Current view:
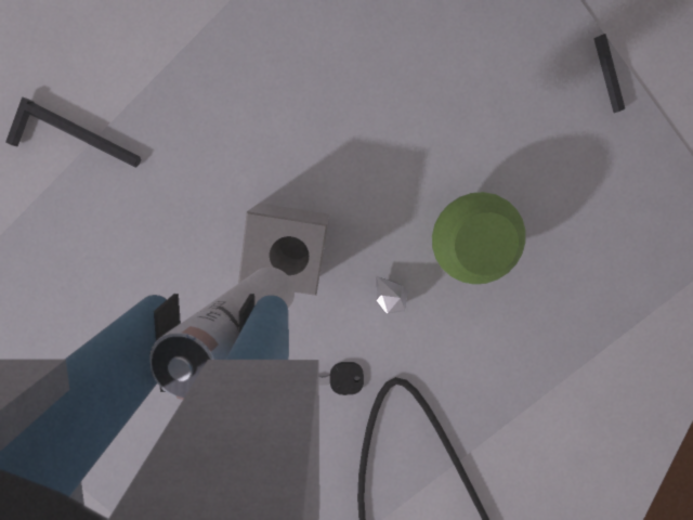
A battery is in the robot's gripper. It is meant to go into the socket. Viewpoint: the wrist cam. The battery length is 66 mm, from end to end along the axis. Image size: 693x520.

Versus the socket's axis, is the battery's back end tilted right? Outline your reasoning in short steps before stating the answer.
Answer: Leading end at [271, 290]
50 mm back along its center line: [209, 343]
If it were straight, that would be at [246, 342]
The difference has a component of 37.7 px left
At about 3.65 px/mm, that's 37.7 / 3.65 = 10.3 mm
Its back end leans asin(10.3 / 50) = 12° that way, so its leading end points right
Answer: no
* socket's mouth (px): [289, 256]
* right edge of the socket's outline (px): [309, 256]
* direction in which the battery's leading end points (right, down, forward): [0.20, -0.23, 0.95]
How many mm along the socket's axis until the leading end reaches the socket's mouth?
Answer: Unclear when looking along the axis: about 40 to 65 mm. A side view would help.
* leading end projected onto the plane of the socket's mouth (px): [287, 257]
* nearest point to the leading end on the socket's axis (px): [273, 289]
